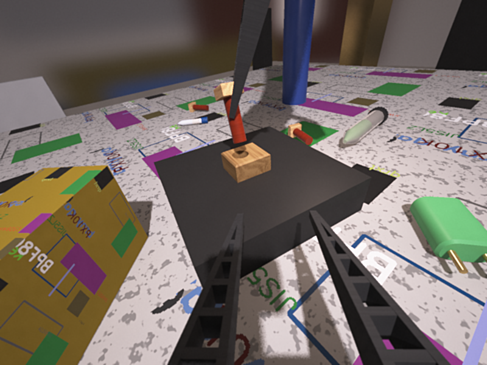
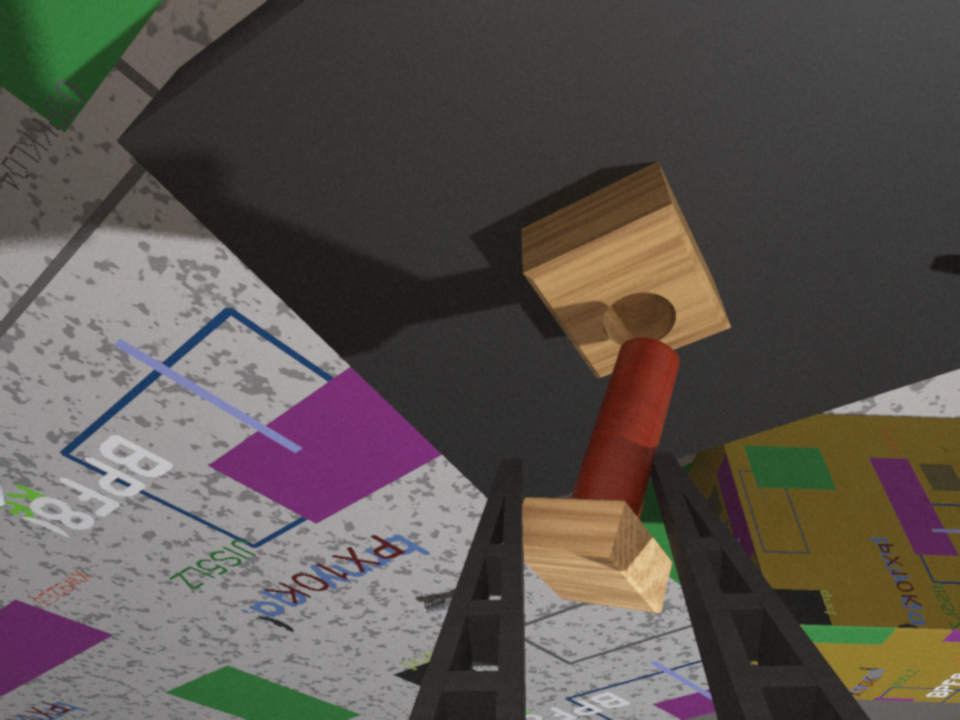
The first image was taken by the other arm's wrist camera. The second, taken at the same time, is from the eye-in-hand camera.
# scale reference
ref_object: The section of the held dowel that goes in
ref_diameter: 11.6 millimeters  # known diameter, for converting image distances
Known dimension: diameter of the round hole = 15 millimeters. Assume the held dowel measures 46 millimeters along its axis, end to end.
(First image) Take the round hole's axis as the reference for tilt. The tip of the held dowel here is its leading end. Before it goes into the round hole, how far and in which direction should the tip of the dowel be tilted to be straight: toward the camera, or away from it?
21° away from the camera

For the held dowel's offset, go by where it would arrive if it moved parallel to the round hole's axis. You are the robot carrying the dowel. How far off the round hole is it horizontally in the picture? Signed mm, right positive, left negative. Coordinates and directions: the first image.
+1.1 mm

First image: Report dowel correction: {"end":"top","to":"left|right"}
{"end":"top","to":"right"}
